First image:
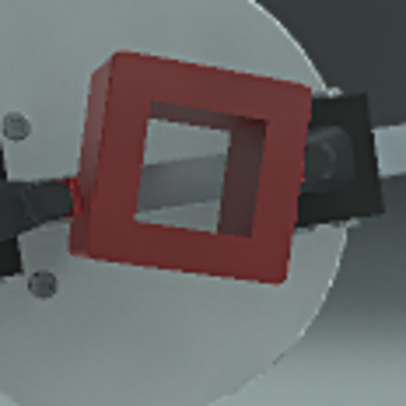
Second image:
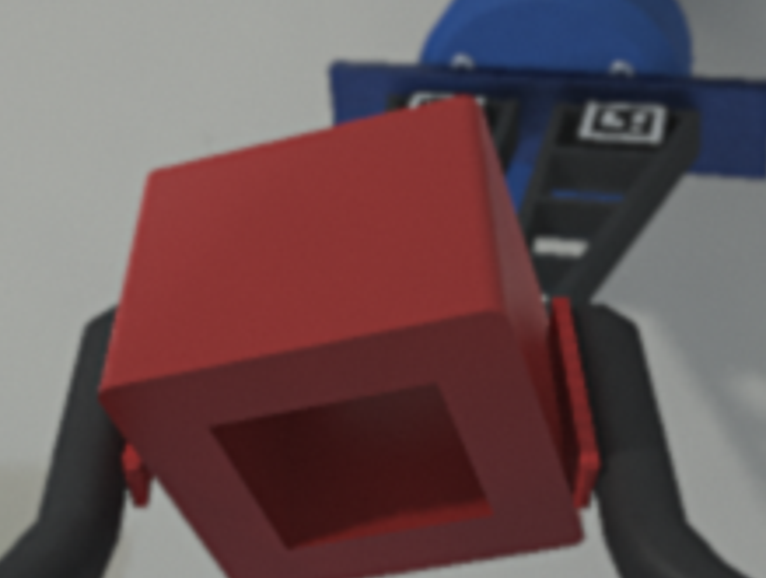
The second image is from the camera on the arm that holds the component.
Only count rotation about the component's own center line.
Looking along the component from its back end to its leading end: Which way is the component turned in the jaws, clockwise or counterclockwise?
Counterclockwise

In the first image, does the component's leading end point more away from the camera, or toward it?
Toward
